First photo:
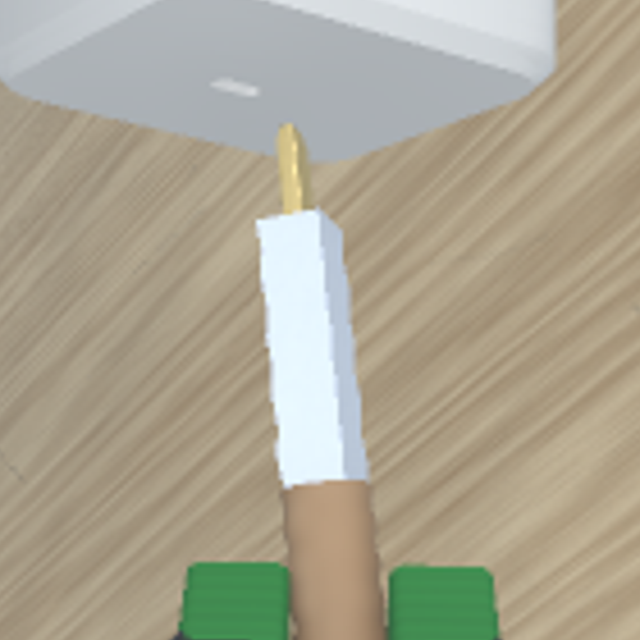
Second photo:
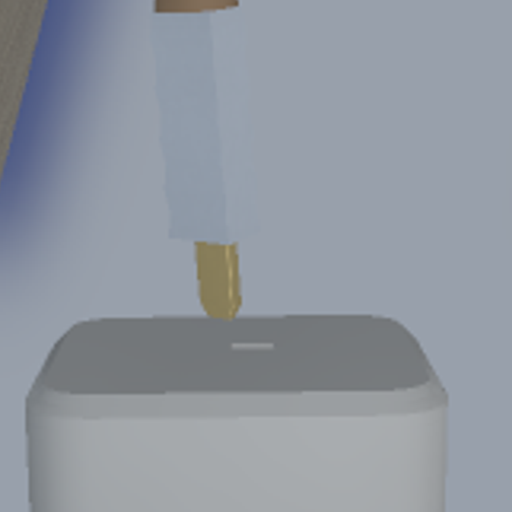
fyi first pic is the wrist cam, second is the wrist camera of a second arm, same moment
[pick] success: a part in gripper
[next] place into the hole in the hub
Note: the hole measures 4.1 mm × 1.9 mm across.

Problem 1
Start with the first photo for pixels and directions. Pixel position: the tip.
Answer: [290, 129]
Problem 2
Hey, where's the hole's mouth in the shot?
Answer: [238, 88]
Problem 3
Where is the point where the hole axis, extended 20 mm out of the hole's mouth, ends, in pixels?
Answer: [230, 361]
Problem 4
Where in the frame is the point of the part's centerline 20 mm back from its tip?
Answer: [317, 404]
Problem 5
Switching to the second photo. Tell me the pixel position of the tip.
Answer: [221, 316]
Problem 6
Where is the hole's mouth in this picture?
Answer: [253, 345]
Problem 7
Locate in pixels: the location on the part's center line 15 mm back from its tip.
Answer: [207, 143]
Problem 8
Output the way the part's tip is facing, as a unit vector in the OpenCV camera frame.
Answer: [0.08, 0.94, 0.32]
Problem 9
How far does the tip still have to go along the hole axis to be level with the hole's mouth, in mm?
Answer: 3.3 mm
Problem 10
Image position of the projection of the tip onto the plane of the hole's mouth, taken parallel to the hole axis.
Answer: [222, 353]
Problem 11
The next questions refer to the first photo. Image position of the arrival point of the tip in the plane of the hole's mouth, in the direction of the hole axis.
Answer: [291, 86]
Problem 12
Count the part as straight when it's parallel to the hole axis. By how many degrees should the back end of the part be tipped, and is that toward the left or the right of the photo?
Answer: 6.5°, toward the left.
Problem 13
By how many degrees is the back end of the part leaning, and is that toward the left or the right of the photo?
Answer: 6.5°, toward the right.
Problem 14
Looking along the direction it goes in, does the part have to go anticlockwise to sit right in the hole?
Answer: Yes
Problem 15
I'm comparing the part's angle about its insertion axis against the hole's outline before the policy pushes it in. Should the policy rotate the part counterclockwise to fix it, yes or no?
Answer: Yes.
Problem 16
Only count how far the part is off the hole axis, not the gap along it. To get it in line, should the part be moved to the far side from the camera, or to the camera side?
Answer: To the far side from the camera, 0.8 mm.
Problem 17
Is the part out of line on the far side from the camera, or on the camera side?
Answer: On the camera side, 0.8 mm.
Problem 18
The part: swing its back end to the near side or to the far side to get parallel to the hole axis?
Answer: far side
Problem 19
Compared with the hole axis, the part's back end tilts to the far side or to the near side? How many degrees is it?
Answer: 2.9 degrees to the near side
